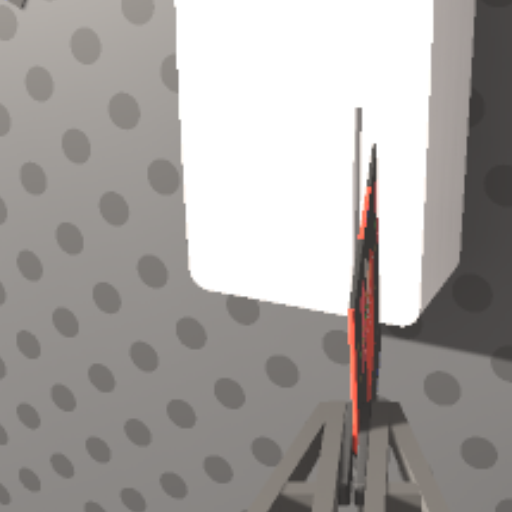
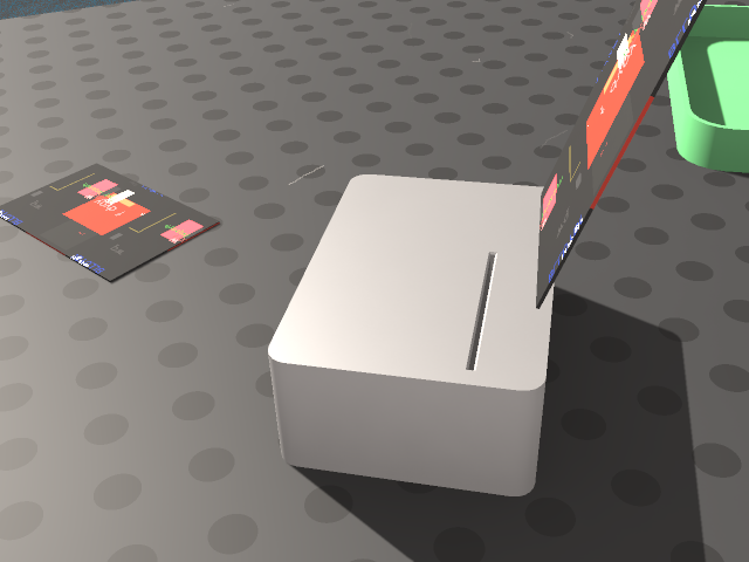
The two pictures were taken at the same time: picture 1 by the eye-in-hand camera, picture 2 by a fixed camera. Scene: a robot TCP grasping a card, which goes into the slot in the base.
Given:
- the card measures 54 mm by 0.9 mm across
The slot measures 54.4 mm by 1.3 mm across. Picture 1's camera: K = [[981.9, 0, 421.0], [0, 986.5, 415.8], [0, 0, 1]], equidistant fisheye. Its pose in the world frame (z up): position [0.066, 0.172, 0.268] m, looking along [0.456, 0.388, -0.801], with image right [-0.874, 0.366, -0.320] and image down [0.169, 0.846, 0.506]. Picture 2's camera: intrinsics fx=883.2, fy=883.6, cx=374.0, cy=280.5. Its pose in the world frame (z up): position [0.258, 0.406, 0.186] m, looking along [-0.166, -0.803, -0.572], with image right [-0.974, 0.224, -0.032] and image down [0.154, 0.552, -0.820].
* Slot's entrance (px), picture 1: [356, 206]
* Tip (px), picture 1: [376, 248]
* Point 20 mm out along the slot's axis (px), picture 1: [326, 233]
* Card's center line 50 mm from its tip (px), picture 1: [366, 349]
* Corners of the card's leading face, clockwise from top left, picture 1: [372, 148], [376, 148], [380, 340], [377, 340]
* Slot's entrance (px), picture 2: [483, 305]
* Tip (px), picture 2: [539, 246]
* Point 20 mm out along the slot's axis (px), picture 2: [485, 245]
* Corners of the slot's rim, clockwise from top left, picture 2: [490, 254], [495, 255], [474, 366], [468, 365]
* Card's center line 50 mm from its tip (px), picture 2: [627, 76]
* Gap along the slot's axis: 21.9 mm
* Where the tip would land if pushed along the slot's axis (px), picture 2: [534, 313]
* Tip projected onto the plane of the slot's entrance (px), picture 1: [406, 218]
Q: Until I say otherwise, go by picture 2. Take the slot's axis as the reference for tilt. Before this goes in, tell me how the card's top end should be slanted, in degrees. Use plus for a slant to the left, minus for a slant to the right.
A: +18.7°
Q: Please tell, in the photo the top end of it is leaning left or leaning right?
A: right
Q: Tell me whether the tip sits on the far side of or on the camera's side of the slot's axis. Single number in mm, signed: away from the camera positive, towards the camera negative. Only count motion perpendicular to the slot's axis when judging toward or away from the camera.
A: -1.9
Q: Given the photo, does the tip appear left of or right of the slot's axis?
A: Right
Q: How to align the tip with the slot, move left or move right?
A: Left
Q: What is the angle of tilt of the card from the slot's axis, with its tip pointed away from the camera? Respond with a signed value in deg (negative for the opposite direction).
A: 1.1
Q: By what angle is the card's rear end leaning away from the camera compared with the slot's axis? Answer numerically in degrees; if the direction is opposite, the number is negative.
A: -1.1
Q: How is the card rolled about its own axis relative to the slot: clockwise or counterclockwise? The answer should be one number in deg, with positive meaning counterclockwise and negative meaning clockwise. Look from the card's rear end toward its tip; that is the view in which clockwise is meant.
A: 2.3
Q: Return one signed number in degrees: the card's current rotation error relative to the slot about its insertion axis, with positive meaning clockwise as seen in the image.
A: -2.3
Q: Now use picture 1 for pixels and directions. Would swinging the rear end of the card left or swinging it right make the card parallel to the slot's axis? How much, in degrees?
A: Left, 18.7°
